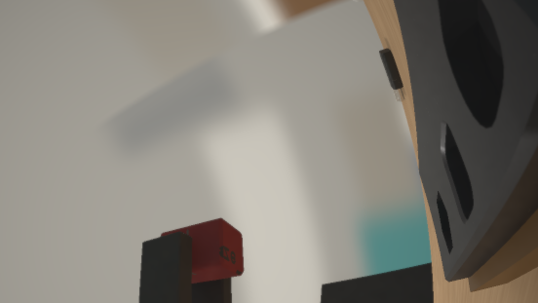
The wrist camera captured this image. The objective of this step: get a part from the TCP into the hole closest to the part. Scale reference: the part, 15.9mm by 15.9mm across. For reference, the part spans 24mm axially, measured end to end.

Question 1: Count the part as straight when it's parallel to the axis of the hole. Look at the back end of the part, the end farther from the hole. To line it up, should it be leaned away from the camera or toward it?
Away

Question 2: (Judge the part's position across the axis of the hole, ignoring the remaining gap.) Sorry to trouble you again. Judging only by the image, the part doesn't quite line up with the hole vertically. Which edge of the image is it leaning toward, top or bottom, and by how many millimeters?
Bottom, 4.6 mm
